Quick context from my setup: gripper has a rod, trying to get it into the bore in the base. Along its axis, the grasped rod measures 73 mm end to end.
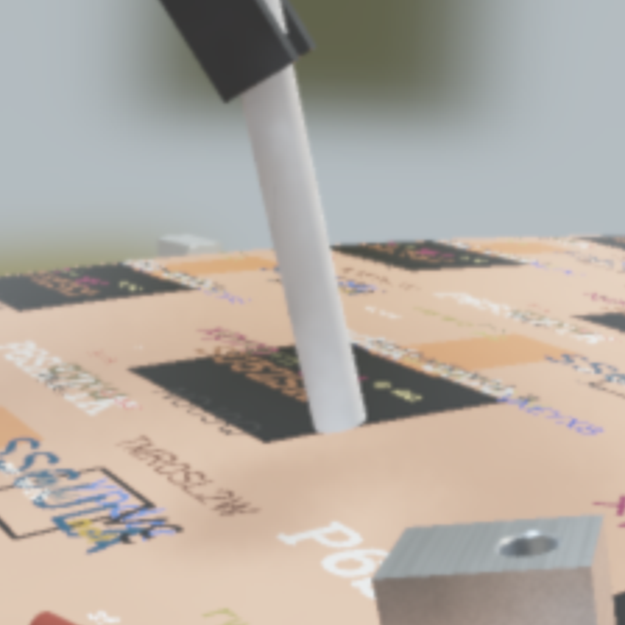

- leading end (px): (340, 422)
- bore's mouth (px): (528, 544)
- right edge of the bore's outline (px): (559, 539)
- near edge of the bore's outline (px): (532, 554)
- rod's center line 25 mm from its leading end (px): (308, 280)
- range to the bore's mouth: 17.9 cm
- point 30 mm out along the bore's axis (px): (504, 362)
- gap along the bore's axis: 21.5 mm
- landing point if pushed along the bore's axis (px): (362, 541)
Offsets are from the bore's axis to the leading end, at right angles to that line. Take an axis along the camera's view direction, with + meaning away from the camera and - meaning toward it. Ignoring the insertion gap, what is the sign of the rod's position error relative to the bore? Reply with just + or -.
+
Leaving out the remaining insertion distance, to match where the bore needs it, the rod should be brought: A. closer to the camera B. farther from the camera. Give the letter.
A
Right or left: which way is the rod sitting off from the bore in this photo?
left
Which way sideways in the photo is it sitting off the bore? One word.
left
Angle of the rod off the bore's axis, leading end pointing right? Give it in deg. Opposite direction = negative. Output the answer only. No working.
2
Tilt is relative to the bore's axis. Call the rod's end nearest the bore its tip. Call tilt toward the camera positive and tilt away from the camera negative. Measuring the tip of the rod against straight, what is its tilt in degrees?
-7°
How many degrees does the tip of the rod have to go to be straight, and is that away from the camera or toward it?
7°, toward the camera
